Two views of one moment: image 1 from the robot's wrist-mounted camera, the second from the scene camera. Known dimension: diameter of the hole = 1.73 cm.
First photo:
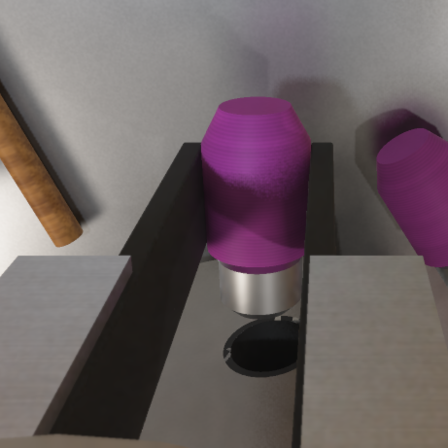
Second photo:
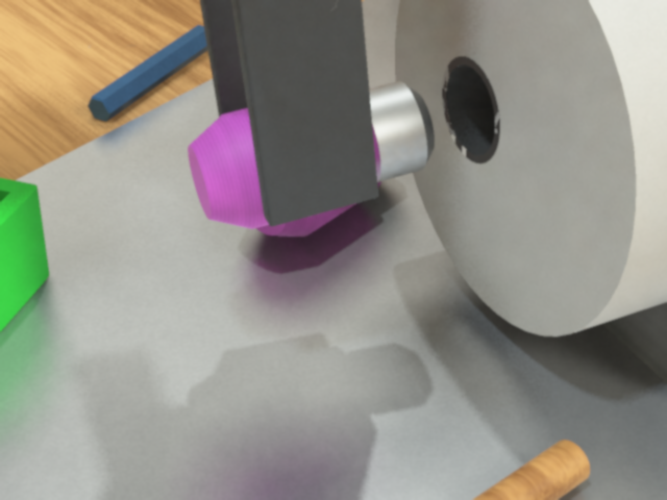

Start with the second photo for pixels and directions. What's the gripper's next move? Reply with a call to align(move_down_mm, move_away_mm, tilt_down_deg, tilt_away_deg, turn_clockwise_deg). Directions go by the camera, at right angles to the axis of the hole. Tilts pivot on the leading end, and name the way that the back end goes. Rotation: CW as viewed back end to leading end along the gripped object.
align(-0.1, 0.1, -1, -9, 0)
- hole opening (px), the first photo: (270, 345)
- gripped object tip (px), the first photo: (261, 304)
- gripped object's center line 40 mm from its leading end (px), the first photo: (255, 119)
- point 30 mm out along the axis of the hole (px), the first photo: (246, 223)
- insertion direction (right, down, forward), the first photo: [0.12, 0.89, 0.45]
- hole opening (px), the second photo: (470, 110)
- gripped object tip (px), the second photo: (421, 122)
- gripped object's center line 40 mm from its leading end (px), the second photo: (213, 178)
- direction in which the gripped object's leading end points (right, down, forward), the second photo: [0.94, -0.27, 0.23]
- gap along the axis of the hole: 0.011 m
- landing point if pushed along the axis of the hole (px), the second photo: (470, 110)
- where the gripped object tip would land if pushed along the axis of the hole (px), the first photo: (269, 345)
